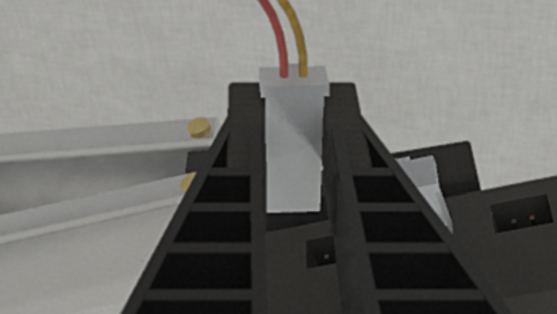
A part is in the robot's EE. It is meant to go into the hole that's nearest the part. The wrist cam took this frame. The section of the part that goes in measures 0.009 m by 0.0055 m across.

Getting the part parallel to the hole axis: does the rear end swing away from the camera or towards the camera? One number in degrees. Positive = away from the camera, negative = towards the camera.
-6
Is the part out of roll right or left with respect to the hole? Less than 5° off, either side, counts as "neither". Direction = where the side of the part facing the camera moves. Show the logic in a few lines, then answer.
Across its leading end, its midline runs from [263, 203] to [317, 202]
Matched to the hole, that would run from [263, 201] to [318, 204]
So it's rolled about 7° right
=> right
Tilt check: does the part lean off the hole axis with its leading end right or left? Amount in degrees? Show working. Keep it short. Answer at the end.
Leading end at [290, 202]
20 mm back along its center line: [293, 98]
If it were straight, that would be at [249, 120]
The difference has a component of 48.8 px right
At about 6.4 px/mm, that's 48.8 / 6.4 = 7.6 mm
Its rear end leans asin(7.6 / 20) = 22° that way, so its leading end points left
=> left, 22°
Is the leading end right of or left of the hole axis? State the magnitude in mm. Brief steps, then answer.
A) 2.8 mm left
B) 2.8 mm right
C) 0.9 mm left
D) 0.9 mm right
Leading end at [290, 202], hole at [332, 249]
Gap along the axis ≈ 13.8 mm
Pushed straight in, it lands at [316, 253]
Its miss has a component of 16.3 px left
Scale that way ≈ 5.8 px/mm
Offset = 16.3 / 5.8 = 2.8 mm
=> A
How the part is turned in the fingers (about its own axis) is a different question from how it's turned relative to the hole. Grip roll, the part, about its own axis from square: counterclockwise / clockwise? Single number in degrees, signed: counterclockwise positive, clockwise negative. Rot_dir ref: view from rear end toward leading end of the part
2
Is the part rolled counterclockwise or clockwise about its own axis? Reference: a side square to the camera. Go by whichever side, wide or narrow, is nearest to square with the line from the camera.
counterclockwise
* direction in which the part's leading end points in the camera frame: [0.00, 0.91, 0.41]
